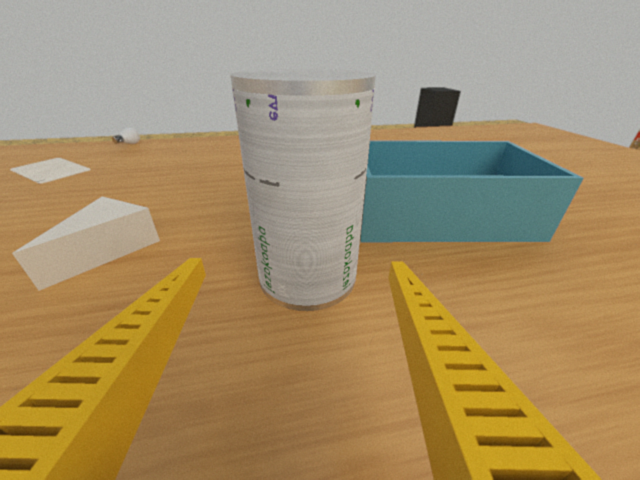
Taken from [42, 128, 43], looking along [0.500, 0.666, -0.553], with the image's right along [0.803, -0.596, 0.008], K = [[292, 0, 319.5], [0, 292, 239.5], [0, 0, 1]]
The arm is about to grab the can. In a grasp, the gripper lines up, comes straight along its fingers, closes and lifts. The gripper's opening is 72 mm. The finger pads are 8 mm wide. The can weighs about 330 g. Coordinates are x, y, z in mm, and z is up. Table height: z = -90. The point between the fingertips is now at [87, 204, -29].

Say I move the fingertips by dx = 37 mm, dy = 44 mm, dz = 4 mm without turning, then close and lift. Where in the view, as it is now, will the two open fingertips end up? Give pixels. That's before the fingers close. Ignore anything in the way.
[243, 194] and [375, 196]

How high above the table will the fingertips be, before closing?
65 mm

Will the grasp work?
Yes.
